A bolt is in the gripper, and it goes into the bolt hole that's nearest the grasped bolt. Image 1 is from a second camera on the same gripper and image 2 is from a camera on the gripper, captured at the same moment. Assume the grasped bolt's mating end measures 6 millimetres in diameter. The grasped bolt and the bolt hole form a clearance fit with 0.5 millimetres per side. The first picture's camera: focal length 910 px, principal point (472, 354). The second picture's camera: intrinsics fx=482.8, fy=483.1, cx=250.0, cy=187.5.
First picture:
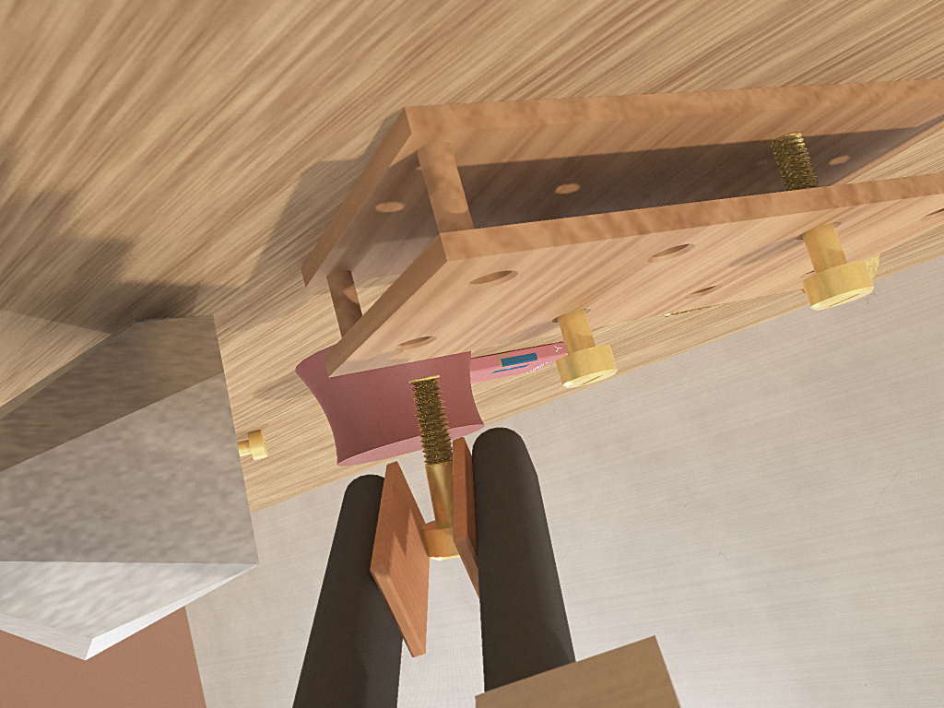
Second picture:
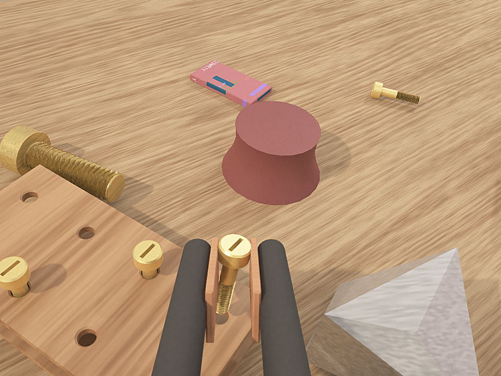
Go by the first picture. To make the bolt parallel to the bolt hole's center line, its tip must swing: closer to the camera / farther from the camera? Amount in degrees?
Farther, 10 degrees

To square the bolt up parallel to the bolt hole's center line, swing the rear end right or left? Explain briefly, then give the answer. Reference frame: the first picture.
Tip at (423, 377)
30 mm back along its center line: (454, 537)
If it were straight, that would be at (467, 538)
The difference has a component of 12.1 px left
At about 5.54 px/mm, that's 12.1 / 5.54 = 2.2 mm
Its rear end leans asin(2.2 / 30) = 4° that way, so its tip points right
Final answer: Right

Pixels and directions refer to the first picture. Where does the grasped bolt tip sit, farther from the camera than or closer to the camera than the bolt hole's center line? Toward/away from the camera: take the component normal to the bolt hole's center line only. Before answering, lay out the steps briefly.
The first picture: tip at (423, 377), bolt hole at (415, 343)
The second picture: tip at (220, 308), bolt hole at (220, 315)
Let g be the gap along the axis, d the offset away from the first picture's camera, and s the offset to the right in the first picture
s ≈ -0.1 mm
In the first picture it looks 6.4 mm out along the axis: 0.98 g + 0.2 d = 6.4
In the second picture it looks 2.5 mm out along the axis: 0.49 g + 0.86 d + 0.1 s = 2.5
Solving: g = 6.7 mm, d = -0.9 mm
Final answer: Closer

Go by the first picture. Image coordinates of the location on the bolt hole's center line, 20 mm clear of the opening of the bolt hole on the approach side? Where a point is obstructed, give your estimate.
(443, 447)

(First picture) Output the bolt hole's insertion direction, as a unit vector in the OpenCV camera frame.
[-0.26, -0.95, 0.17]

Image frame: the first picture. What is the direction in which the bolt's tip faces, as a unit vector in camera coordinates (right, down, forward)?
[-0.19, -0.98, -0.01]

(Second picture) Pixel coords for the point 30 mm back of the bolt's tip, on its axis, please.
(234, 250)

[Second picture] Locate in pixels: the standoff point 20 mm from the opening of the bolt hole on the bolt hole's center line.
(222, 286)

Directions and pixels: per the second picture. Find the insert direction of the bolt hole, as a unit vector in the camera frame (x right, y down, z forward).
[-0.09, 0.70, 0.71]

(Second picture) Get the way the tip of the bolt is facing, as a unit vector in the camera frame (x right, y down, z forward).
[-0.19, 0.80, 0.57]

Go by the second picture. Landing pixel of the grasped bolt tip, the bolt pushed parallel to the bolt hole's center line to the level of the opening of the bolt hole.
(219, 317)

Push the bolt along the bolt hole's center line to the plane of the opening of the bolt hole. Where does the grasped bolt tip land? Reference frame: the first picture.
(414, 342)

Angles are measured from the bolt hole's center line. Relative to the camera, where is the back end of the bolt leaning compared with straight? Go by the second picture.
Away from the camera
